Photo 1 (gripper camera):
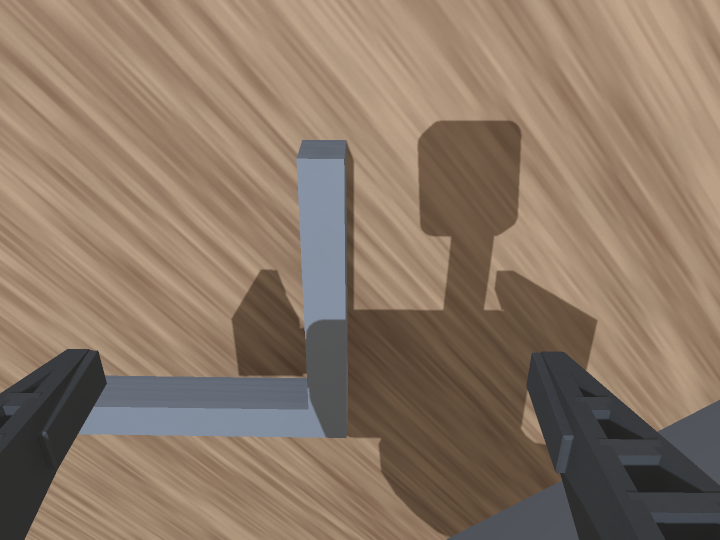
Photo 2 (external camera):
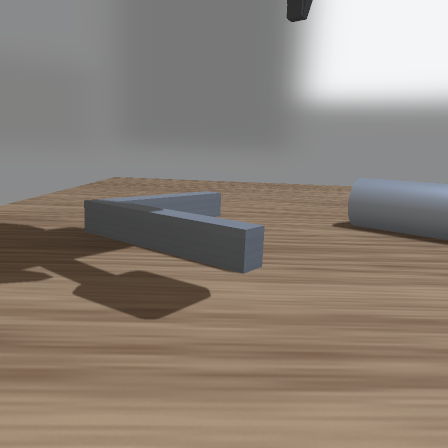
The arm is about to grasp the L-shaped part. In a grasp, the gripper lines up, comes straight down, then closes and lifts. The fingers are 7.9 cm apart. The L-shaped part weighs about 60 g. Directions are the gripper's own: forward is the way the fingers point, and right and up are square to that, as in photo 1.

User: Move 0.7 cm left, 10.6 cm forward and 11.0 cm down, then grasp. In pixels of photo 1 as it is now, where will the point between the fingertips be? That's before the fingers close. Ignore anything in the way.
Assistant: [329, 414]

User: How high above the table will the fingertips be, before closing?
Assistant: 1.0 cm

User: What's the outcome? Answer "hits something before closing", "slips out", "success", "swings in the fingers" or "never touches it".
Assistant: hits something before closing
